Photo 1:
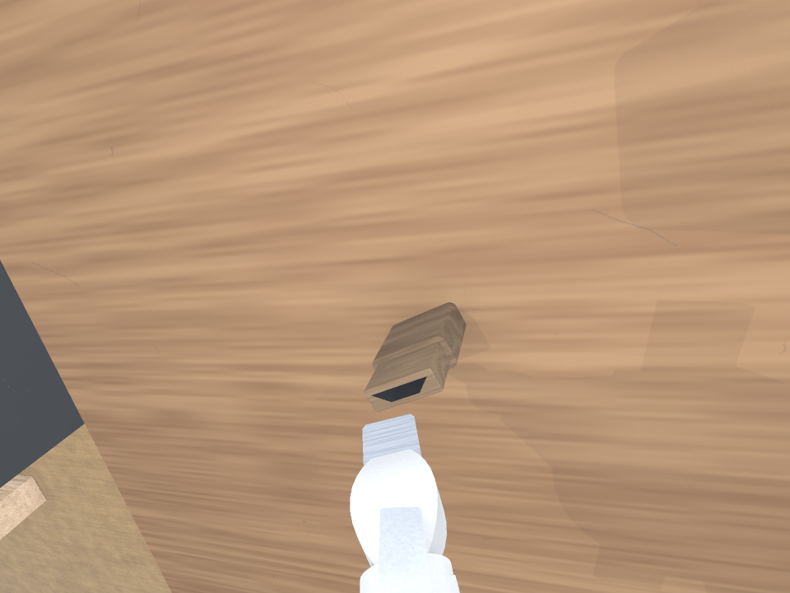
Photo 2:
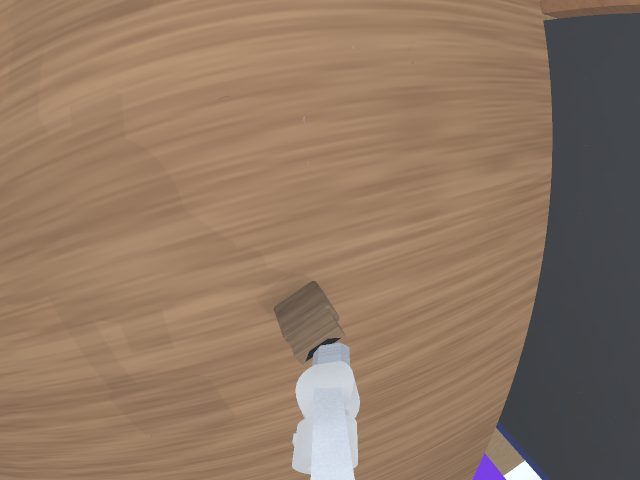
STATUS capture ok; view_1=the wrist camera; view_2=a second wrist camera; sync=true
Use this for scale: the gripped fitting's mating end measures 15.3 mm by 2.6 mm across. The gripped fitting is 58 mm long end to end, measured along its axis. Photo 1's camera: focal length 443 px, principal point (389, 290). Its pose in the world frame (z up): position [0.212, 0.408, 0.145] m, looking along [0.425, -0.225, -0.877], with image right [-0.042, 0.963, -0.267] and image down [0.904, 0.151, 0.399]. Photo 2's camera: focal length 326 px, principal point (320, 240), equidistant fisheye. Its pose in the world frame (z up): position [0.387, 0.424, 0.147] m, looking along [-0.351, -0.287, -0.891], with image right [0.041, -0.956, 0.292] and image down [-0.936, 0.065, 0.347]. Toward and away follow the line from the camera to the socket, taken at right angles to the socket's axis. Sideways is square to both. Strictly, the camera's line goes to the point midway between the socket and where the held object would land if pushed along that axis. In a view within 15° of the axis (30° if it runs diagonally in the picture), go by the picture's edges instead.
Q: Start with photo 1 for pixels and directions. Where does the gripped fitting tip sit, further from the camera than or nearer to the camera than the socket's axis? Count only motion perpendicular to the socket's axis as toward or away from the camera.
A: Further

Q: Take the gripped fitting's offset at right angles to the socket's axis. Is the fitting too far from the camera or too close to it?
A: Too far from the camera, by 6 mm.

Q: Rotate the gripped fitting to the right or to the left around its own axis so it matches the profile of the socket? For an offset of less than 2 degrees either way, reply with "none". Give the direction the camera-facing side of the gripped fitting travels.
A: Left

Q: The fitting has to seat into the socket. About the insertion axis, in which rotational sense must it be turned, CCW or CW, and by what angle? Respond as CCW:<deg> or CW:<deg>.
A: CCW:18

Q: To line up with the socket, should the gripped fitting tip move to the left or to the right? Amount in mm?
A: 0 mm
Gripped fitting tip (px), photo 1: (388, 422)
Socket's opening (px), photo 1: (401, 391)
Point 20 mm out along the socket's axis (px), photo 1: (382, 438)
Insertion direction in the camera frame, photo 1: [0.27, -0.40, 0.88]
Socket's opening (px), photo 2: (321, 347)
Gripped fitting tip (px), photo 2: (330, 346)
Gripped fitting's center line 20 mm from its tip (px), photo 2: (329, 378)
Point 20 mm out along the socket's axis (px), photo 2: (335, 377)
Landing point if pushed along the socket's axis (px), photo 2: (325, 336)
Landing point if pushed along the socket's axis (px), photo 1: (395, 406)

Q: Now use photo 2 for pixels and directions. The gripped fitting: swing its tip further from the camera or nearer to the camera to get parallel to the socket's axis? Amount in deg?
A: Nearer, 10 degrees
